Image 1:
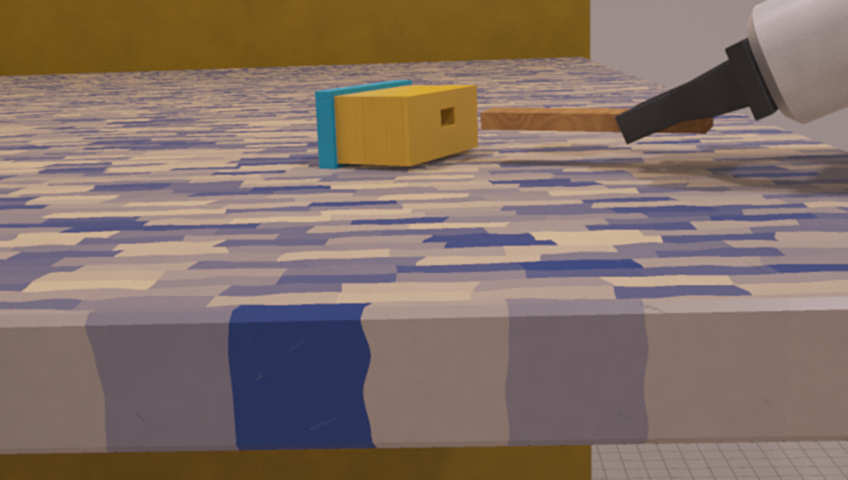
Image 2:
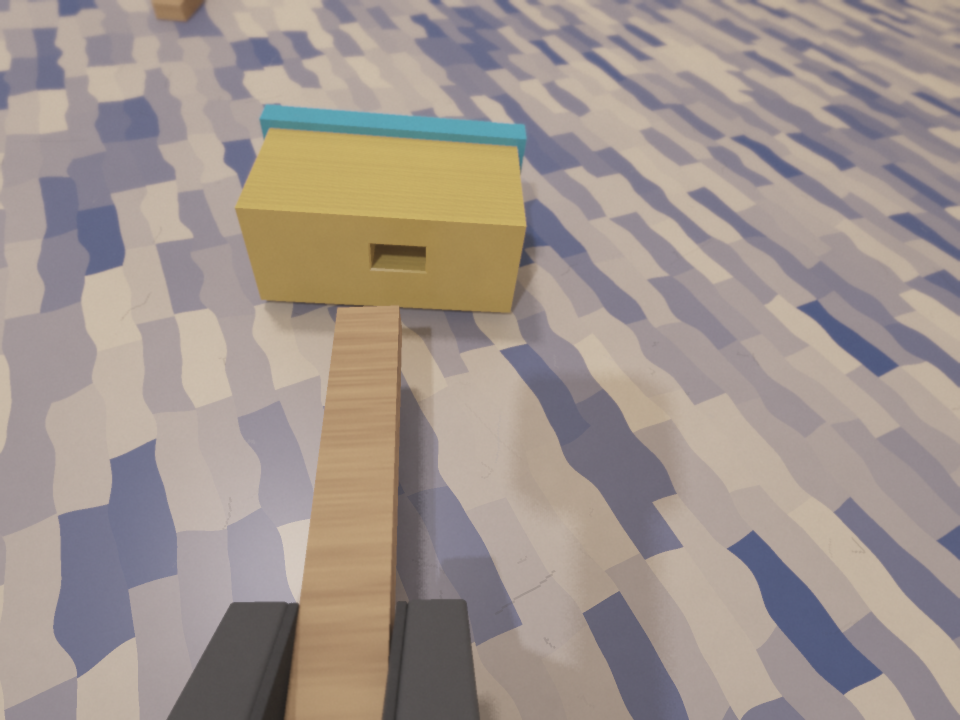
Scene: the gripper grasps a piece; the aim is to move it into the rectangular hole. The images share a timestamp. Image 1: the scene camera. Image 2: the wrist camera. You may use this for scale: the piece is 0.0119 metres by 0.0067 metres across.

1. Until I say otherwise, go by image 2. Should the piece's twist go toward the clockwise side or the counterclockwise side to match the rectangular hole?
clockwise
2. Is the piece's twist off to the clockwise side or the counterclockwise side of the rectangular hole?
counterclockwise
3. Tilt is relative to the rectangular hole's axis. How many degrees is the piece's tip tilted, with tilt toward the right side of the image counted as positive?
-2.9°
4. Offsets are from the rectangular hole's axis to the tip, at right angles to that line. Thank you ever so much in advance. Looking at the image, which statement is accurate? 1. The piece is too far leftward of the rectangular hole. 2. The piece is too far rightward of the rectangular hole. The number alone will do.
1
